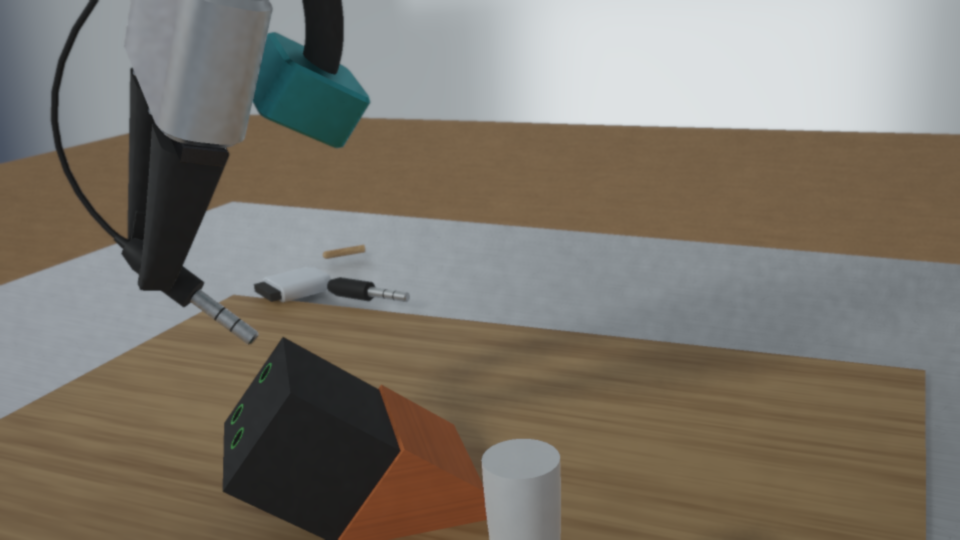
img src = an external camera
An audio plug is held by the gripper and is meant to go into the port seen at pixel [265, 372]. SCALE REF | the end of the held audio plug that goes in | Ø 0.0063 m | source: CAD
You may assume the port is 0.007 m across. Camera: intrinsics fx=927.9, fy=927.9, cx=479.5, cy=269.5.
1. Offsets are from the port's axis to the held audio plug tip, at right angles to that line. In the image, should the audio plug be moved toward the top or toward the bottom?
Bottom
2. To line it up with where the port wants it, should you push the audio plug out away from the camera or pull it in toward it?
Pull in
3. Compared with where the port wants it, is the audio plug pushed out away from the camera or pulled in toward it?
Pushed out
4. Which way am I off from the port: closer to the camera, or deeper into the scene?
Deeper into the scene.
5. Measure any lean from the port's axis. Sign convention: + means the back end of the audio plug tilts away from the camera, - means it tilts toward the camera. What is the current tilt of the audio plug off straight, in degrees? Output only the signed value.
+19.5
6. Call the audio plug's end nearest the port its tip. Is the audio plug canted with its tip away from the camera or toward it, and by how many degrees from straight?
Tip toward the camera, 19.5°
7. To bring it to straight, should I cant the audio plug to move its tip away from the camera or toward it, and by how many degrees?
Tip away from the camera, 19.5°
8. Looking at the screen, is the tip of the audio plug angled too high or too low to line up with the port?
Too low
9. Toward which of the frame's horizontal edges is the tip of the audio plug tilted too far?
Toward the bottom edge
